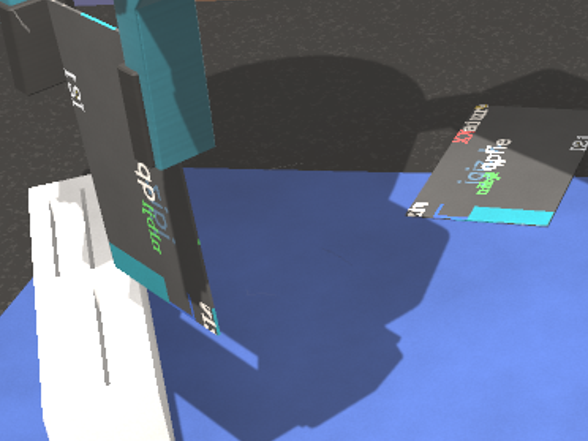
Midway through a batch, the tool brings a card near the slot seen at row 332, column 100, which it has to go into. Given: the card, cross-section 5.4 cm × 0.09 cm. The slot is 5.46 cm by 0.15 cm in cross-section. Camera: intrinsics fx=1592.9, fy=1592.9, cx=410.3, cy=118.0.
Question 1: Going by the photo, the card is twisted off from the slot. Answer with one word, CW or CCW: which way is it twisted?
CCW

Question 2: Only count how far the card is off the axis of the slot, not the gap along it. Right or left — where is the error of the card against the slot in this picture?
Right

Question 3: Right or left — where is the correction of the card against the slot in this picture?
Left

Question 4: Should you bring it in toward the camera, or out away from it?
Out away from it

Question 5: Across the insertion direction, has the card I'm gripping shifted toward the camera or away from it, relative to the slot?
It has shifted toward the camera.
